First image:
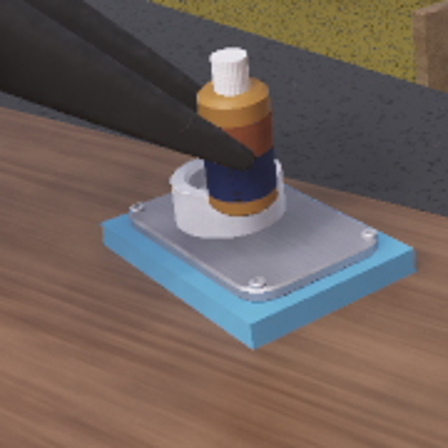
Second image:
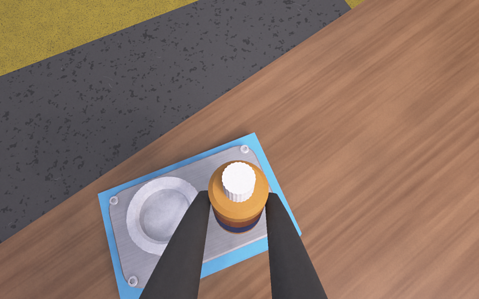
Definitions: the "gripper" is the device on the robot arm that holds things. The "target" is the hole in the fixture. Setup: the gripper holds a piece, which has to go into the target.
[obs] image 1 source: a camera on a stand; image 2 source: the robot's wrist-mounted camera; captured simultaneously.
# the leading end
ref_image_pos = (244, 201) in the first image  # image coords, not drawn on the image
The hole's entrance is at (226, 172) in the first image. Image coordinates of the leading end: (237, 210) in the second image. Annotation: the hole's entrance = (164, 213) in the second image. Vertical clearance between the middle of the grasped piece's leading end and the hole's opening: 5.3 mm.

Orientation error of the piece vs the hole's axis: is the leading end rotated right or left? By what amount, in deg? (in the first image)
0°
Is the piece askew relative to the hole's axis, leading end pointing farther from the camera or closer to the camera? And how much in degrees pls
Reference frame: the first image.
Farther, 5°
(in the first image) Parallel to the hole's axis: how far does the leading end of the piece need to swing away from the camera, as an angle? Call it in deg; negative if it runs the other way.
-5
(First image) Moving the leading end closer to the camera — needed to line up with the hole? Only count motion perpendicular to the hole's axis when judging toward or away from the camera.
No
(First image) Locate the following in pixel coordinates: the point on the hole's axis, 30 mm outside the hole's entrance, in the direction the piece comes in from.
(217, 100)
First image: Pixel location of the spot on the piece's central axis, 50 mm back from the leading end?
(230, 72)
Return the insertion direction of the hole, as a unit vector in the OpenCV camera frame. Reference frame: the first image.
[0.06, 0.95, 0.31]
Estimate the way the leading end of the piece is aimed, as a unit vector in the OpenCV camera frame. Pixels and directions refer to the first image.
[0.03, 0.92, 0.40]
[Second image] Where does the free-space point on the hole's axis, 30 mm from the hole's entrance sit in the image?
(145, 199)
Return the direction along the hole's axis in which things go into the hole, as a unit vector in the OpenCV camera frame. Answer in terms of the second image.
[0.07, 0.39, 0.92]
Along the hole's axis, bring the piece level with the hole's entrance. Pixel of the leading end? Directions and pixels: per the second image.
(238, 213)
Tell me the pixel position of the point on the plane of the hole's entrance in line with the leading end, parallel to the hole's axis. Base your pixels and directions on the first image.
(245, 215)
